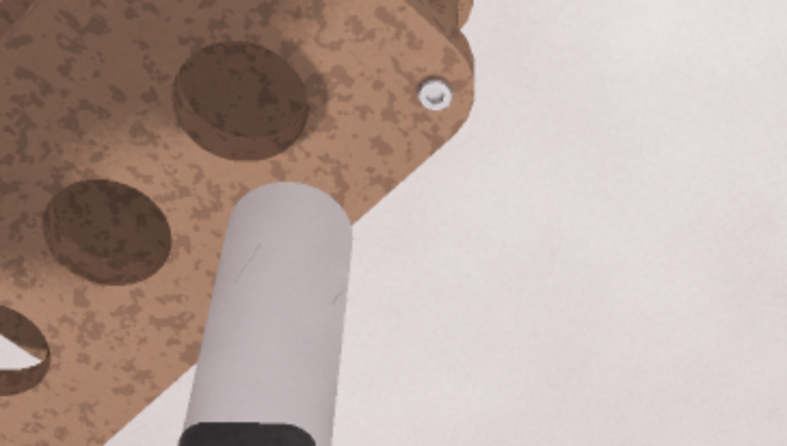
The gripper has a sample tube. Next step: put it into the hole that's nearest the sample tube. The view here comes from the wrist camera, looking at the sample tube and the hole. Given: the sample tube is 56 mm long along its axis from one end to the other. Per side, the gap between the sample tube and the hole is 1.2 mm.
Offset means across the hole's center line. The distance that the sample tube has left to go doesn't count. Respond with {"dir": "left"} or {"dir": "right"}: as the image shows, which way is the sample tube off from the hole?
{"dir": "right"}
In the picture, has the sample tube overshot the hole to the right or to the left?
It has overshot to the right.
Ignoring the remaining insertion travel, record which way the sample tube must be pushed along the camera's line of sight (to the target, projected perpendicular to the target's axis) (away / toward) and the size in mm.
Toward, 1.5 mm
